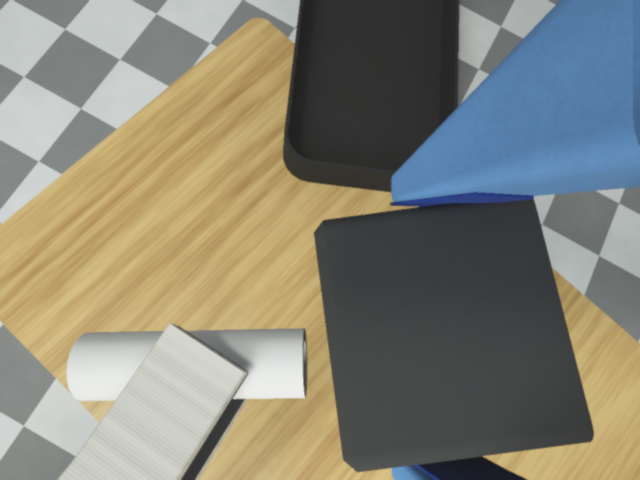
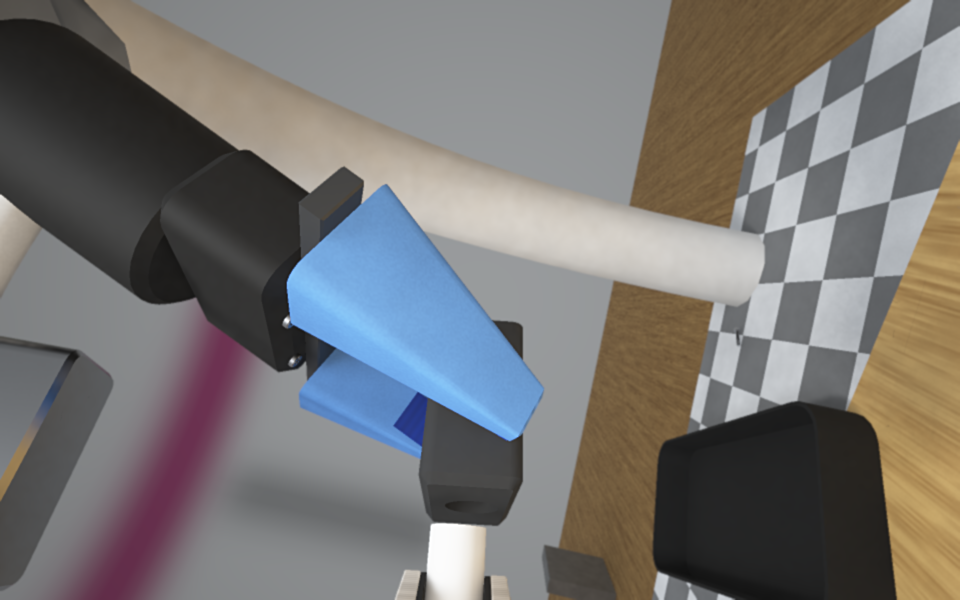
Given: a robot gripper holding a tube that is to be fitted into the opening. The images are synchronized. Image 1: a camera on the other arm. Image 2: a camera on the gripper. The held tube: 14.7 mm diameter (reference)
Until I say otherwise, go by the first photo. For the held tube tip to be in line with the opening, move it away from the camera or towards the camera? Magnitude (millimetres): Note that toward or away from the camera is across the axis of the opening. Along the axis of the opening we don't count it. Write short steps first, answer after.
The first photo: tip at [305, 362], opening at [329, 347]
The second photo: tip at [458, 526], opening at [471, 507]
Let g be the gap along the axis, d the offset away from the first photo's camera, and s the offset downward in the first photo
s ≈ 2.6 mm
In the first photo it looks 5.7 mm out along the axis: 1.0 g - 0.02 d = 5.7
In the second photo it looks -3.2 mm across the axis (right is positive): 1.0 d + 0.05 s = -3.2
Solving: g = 5.6 mm, d = -3.3 mm
Final answer: 3.3 mm away
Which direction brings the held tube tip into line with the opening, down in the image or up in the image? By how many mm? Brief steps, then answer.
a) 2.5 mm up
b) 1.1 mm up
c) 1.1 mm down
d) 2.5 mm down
Tip at [305, 362], opening at [329, 347]
Gap along the axis ≈ 5.6 mm
Pushed straight in, it lands at [330, 359]
Its miss has a component of 11.8 px down in the image
Scale that way ≈ 4.63 px/mm
Offset = 11.8 / 4.63 = 2.5 mm
Final answer: a
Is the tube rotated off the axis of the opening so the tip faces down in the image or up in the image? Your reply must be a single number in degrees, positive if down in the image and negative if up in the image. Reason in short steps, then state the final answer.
Tip at [305, 362]
30 mm back along its center line: [169, 364]
If it were straight, that would be at [169, 380]
The difference has a component of 15.7 px up in the image
At about 4.69 px/mm, that's 15.7 / 4.69 = 3.3 mm
Its tail end leans asin(3.3 / 30) = 6° that way, so its tip points down in the image
Final answer: 6
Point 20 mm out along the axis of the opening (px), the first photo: [241, 358]
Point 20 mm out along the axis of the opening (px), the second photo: [466, 590]
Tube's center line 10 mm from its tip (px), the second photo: [455, 569]
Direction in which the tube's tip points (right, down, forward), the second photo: [0.05, -0.87, 0.48]
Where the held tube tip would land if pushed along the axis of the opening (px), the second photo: [460, 504]
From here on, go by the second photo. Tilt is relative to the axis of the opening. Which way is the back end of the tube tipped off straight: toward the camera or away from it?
The back end is tipped away from the camera.
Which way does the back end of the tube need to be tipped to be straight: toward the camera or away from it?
The back end needs to be tipped toward the camera.
